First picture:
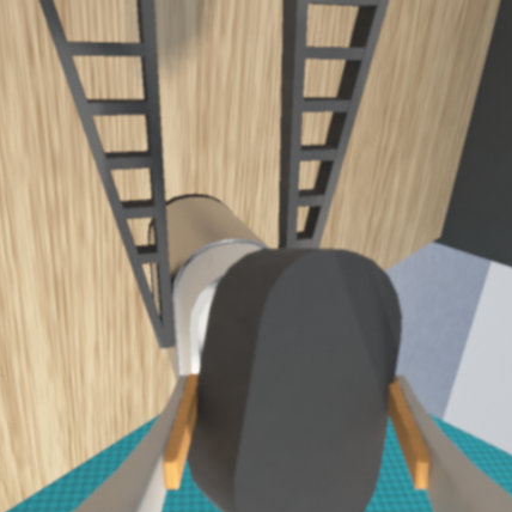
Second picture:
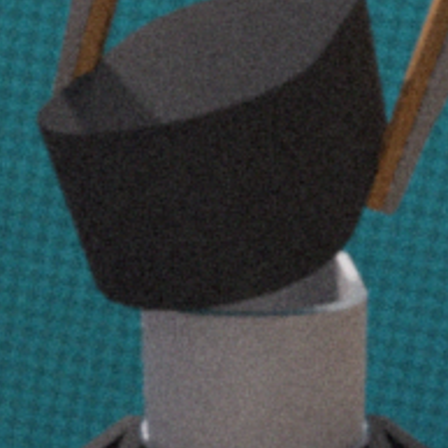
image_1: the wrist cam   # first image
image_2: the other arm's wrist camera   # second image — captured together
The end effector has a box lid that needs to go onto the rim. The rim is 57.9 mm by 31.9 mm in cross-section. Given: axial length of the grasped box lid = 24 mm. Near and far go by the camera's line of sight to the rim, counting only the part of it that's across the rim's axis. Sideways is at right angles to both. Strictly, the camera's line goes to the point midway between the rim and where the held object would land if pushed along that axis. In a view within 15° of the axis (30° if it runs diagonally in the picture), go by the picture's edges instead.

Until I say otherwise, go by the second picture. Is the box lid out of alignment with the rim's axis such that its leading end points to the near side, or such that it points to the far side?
far side
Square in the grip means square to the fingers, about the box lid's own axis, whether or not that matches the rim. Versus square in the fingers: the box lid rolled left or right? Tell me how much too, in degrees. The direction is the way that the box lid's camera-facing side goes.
left, 11°
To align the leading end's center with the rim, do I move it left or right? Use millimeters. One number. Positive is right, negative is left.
0.1
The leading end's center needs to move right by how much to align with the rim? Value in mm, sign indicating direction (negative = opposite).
0.1
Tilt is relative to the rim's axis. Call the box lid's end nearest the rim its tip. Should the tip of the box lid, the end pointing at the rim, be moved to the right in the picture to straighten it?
No
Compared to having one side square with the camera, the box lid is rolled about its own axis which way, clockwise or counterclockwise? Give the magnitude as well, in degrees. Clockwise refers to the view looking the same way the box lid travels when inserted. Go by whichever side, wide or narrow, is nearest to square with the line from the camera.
clockwise, 22°
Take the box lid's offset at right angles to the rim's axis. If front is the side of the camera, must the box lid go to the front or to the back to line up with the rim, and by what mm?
To the back, 4.5 mm.
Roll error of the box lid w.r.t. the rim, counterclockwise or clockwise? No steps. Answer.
clockwise
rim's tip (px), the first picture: (252, 370)
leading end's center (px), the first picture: (266, 377)
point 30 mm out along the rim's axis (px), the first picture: (292, 438)
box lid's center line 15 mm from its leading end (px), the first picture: (301, 391)
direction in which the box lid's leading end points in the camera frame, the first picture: [-0.52, -0.06, 0.85]
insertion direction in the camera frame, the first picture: [-0.32, -0.36, 0.88]
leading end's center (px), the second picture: (253, 201)
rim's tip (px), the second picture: (254, 272)
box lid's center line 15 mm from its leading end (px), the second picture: (228, 104)
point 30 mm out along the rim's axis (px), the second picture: (253, 73)
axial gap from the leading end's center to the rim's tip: 11.7 mm
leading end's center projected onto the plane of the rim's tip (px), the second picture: (253, 278)
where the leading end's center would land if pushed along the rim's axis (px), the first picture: (253, 355)
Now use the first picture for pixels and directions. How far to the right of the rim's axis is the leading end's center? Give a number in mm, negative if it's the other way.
2.1
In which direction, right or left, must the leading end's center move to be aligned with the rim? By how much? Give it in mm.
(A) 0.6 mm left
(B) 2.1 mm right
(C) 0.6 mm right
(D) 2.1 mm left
D
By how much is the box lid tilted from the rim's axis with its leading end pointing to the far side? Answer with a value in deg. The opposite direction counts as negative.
8
